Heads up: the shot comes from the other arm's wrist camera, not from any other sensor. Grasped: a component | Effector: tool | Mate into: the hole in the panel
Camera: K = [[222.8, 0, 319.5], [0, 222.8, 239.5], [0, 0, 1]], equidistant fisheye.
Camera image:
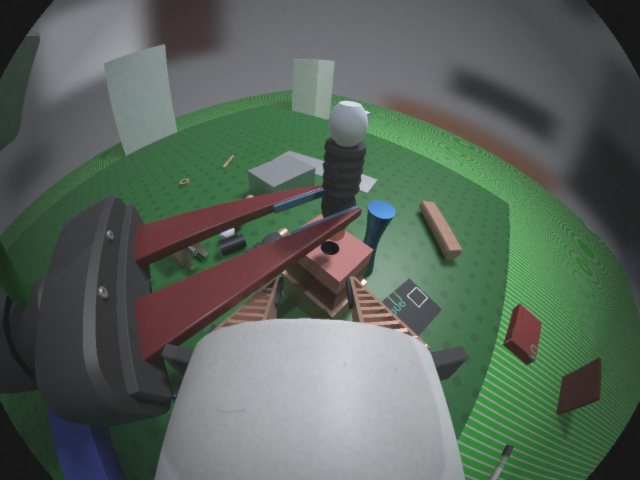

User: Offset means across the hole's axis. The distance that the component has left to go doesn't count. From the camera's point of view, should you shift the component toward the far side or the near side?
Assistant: The far side
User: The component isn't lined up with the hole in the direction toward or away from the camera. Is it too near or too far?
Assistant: Too near
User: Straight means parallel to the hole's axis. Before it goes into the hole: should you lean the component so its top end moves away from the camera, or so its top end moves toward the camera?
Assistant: away
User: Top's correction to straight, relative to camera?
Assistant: 3° away from the camera.
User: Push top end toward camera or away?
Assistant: away
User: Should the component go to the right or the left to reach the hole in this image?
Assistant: The left
